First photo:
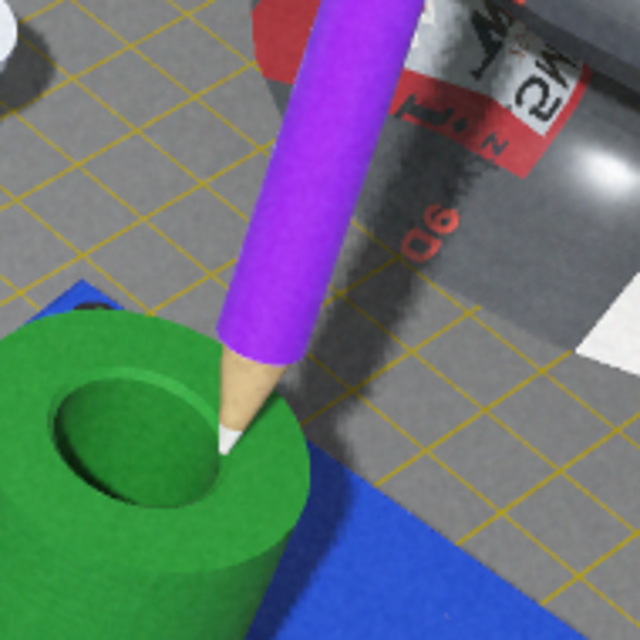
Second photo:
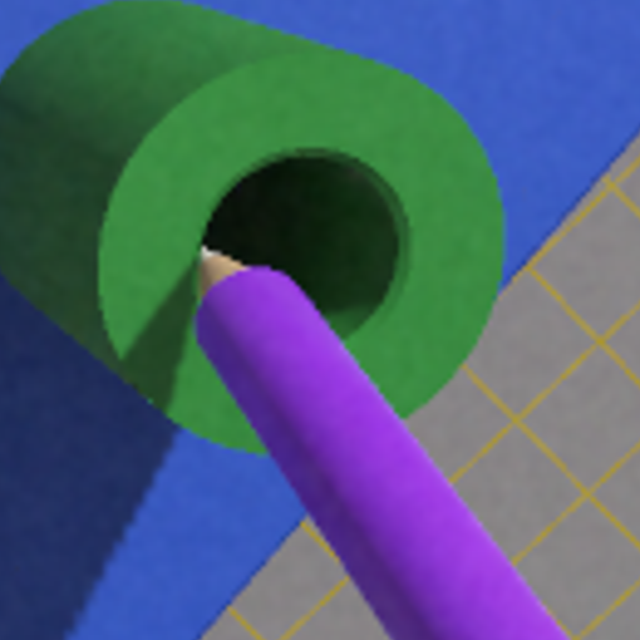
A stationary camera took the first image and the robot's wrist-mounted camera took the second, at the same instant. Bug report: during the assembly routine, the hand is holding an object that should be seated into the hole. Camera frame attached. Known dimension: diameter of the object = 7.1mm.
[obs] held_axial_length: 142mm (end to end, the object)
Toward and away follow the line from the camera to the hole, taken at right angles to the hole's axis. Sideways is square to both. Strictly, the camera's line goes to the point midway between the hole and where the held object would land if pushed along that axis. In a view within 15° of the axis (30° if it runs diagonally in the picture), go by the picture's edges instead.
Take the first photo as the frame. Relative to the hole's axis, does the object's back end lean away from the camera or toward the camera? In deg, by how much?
Away, 11 degrees
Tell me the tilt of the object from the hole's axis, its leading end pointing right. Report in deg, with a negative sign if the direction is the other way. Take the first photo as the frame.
3
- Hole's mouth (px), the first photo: (139, 436)
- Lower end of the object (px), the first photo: (223, 451)
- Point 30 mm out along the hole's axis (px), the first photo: (242, 173)
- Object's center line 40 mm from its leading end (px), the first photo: (364, 27)
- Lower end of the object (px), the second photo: (204, 254)
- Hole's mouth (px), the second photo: (301, 257)
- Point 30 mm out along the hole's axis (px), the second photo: (467, 348)
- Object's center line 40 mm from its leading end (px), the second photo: (394, 522)
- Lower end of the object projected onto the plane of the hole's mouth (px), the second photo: (203, 253)
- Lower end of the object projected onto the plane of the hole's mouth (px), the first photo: (222, 453)
